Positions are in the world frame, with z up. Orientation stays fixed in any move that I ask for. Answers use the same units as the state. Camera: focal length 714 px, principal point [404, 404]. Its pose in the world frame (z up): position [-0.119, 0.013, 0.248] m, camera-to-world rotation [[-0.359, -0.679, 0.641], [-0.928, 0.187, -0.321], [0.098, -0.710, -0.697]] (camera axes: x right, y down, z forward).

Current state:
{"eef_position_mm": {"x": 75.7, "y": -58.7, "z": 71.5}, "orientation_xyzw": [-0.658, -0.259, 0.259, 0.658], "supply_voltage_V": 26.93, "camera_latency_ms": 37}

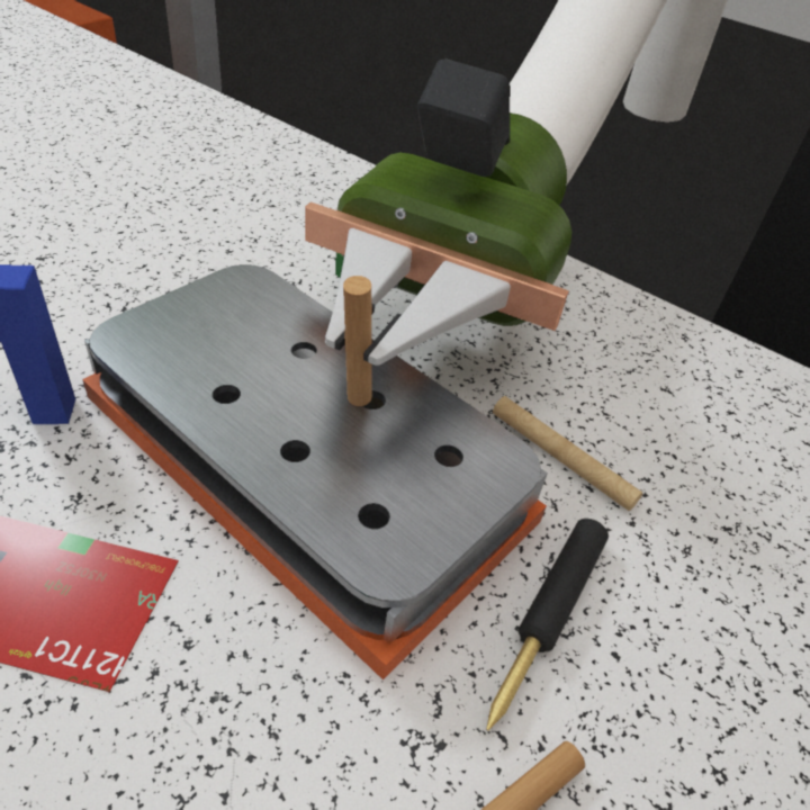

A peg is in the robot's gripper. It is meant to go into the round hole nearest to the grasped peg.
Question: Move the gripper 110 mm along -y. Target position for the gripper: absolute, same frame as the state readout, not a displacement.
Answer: {"x": 75.7, "y": -168.7, "z": 71.5}
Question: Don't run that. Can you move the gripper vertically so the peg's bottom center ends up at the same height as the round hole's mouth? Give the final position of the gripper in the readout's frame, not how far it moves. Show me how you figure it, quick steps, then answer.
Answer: Now at {"x": 75.7, "y": -58.7, "z": 71.5}
Move by {"x": 0.0, "y": 0.0, "z": -0.8}
x: 75.7 + 0.0 = 75.7
y: -58.7 + 0.0 = -58.7
z: 71.5 - 0.8 = 70.7
Answer: {"x": 75.7, "y": -58.7, "z": 70.7}
